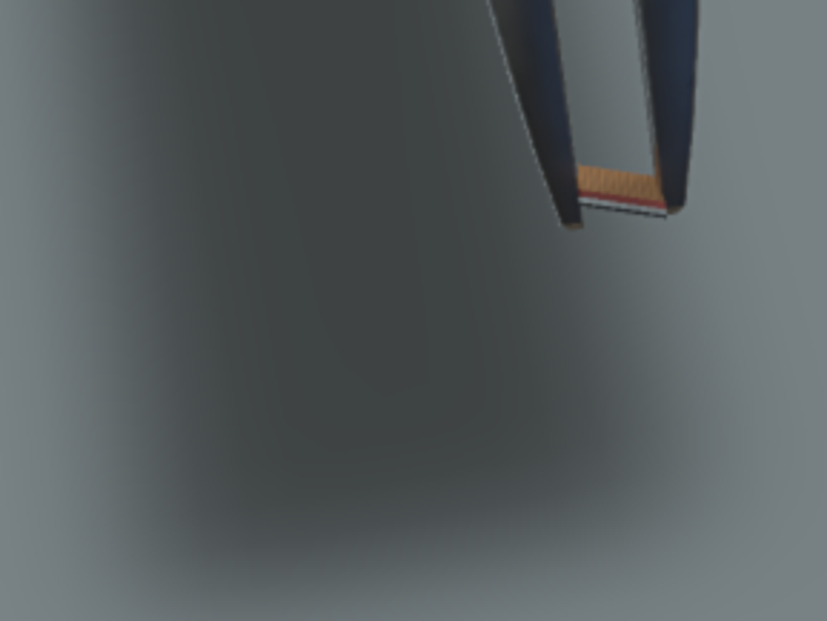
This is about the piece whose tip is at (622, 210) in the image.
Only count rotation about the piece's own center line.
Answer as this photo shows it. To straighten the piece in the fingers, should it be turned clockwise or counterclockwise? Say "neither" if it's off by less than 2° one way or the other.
Counterclockwise
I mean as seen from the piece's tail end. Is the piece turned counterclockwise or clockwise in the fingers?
Counterclockwise
